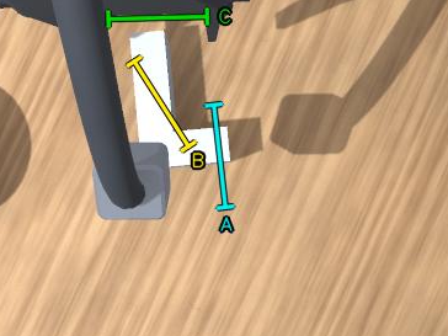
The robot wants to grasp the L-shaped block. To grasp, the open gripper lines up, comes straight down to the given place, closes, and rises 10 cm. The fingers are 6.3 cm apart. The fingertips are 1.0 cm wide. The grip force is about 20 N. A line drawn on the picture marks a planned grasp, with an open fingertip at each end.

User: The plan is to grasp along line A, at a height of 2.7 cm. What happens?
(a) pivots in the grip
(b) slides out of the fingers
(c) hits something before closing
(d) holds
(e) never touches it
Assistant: d
